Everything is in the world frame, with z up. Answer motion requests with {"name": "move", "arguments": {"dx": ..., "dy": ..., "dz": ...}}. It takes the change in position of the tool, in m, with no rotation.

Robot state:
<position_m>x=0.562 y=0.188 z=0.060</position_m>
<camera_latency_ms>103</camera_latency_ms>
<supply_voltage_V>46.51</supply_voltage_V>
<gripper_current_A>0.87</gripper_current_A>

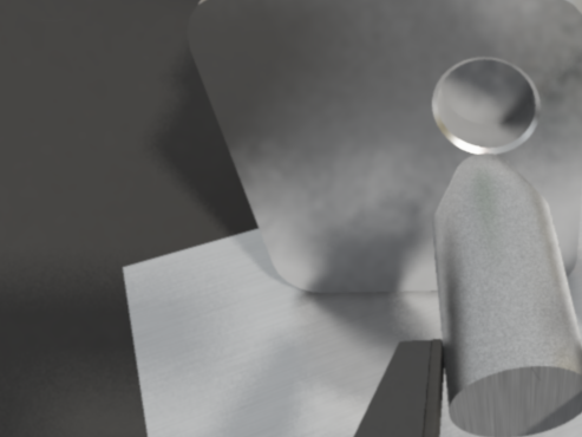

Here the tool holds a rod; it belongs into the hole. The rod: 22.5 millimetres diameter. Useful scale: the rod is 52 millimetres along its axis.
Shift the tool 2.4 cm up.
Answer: {"name": "move", "arguments": {"dx": 0.000, "dy": 0.000, "dz": 0.024}}
